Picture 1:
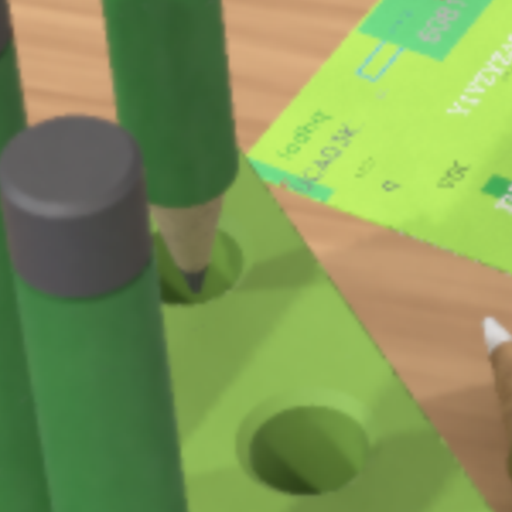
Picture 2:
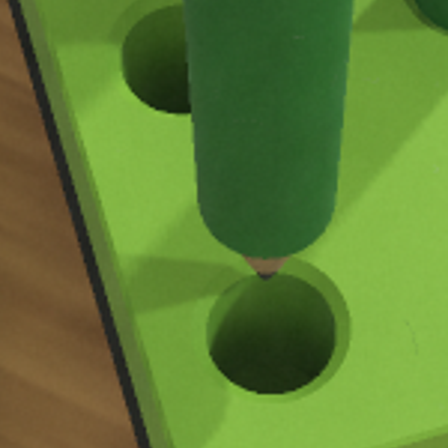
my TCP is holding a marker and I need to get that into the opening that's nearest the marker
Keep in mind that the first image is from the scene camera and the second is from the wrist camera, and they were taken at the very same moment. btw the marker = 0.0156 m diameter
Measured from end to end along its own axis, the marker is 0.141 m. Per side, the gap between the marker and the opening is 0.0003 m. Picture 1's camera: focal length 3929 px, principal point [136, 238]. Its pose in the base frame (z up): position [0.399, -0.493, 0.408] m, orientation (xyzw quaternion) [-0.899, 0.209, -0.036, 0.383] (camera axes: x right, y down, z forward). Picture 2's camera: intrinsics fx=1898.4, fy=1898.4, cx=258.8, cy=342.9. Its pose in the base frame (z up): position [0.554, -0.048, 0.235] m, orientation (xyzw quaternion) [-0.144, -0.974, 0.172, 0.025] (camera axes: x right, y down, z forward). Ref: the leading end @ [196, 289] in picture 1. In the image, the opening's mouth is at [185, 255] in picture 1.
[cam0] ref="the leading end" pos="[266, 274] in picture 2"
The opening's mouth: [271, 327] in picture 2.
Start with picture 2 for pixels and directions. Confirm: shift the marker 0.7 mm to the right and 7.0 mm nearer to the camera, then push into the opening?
Yes. It's already straight, so go ahead.
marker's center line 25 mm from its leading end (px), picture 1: [180, 160]
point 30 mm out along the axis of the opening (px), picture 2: [272, 230]
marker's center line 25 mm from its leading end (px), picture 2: [266, 189]
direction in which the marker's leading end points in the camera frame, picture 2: [0.00, 0.34, 0.94]
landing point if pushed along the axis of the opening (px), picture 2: [266, 274]
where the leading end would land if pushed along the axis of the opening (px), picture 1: [196, 290]
